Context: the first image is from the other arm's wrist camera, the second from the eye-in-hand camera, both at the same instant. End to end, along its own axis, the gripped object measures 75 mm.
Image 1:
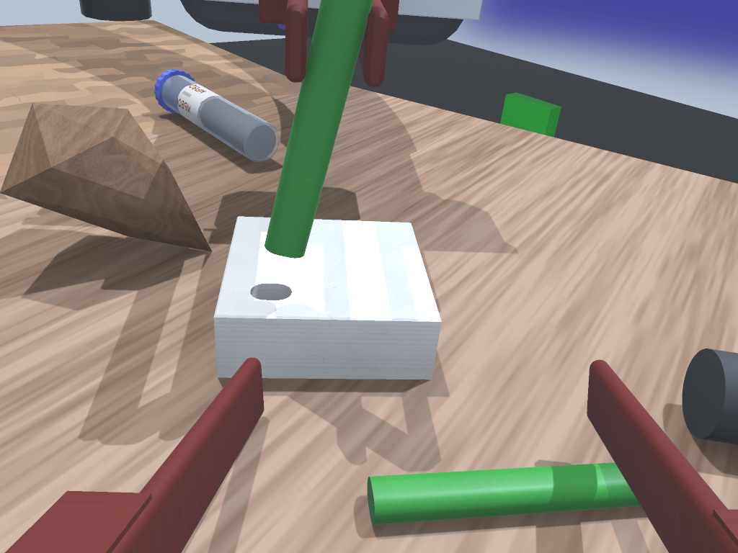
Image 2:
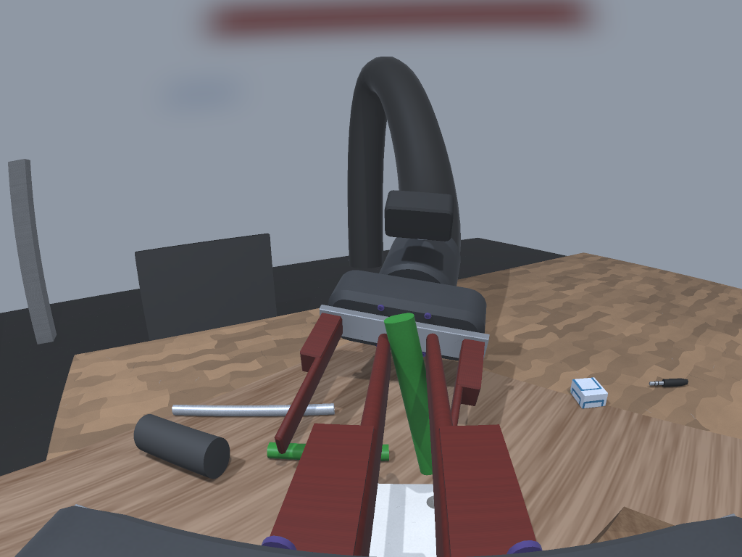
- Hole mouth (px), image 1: (271,291)
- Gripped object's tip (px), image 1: (284,249)
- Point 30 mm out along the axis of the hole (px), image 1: (270,202)
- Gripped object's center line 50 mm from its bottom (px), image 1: (328,76)
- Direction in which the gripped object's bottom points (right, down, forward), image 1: [-0.28, 0.83, 0.48]
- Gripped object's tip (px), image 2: (432,468)
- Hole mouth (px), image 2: (440,502)
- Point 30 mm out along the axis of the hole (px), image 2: (444,453)
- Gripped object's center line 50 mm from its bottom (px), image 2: (411,375)
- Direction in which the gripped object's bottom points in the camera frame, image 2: [0.23, 0.94, 0.24]
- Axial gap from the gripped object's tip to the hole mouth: 17.6 mm
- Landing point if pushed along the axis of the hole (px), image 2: (430,495)
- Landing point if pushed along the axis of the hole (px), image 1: (284,300)
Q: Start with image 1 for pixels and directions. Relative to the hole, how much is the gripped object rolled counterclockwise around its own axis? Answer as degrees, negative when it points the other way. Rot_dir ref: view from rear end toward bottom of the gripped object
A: 0
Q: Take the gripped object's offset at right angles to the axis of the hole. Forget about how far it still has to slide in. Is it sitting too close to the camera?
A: Yes
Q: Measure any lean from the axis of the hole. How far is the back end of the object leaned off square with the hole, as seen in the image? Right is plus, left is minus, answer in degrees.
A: 12°
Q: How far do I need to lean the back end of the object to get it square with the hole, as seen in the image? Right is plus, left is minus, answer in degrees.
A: -12°
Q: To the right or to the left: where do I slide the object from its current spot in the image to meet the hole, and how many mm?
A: To the left, 3.9 mm
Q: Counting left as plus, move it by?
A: 3.9 mm
